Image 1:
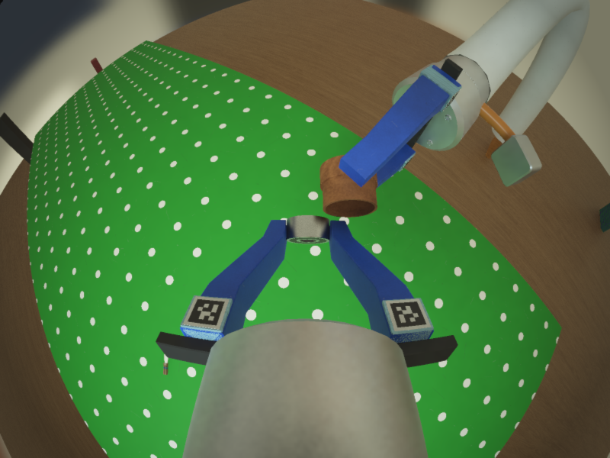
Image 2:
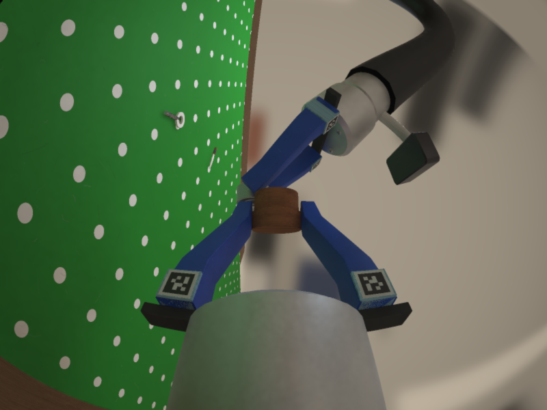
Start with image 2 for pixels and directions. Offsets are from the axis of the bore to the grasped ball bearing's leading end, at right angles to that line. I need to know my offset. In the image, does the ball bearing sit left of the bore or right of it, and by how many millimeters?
Left of it, 18.4 mm
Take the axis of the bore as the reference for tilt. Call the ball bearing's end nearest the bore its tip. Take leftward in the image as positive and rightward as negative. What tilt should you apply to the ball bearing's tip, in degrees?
3°
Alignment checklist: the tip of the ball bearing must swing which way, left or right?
left
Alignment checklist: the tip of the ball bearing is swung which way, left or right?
right
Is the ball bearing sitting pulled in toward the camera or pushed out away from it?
Pushed out away from the camera, 25.8 mm.
